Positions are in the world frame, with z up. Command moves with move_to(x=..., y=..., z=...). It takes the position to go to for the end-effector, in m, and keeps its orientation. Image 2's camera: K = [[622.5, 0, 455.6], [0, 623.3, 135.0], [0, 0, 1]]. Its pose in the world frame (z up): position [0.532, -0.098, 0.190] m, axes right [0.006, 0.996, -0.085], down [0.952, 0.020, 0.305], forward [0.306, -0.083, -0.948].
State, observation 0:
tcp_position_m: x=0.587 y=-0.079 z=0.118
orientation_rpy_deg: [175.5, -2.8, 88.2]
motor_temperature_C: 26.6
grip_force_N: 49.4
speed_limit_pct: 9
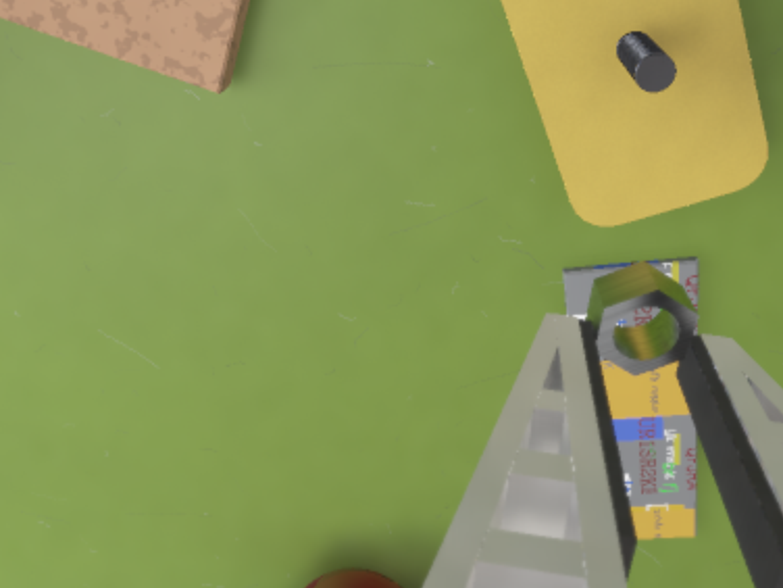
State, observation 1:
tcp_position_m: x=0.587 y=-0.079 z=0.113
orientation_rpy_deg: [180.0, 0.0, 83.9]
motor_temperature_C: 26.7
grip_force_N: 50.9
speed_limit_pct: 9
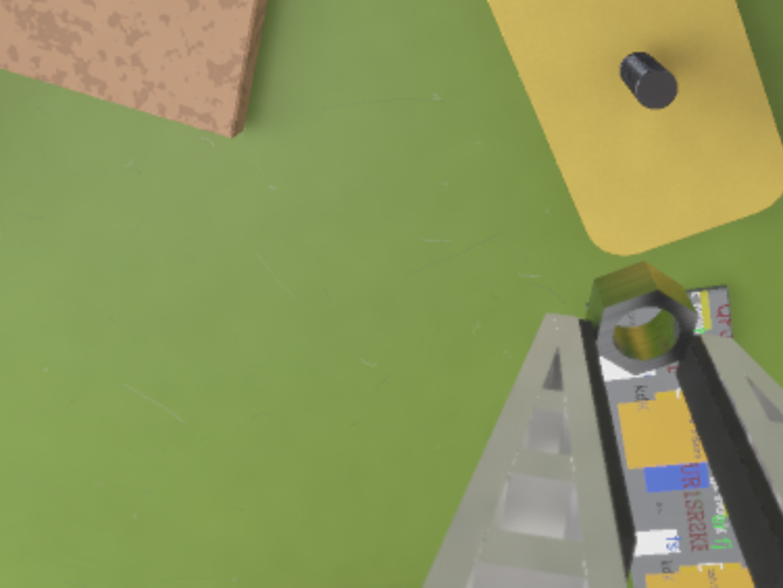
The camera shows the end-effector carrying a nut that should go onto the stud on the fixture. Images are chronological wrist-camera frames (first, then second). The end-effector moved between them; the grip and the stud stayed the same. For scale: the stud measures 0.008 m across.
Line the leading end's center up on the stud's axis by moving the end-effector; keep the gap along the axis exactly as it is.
move_to(x=0.564, y=-0.070, z=0.113)
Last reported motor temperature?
26.7 C
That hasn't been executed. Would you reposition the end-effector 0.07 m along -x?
move_to(x=0.517, y=-0.079, z=0.113)
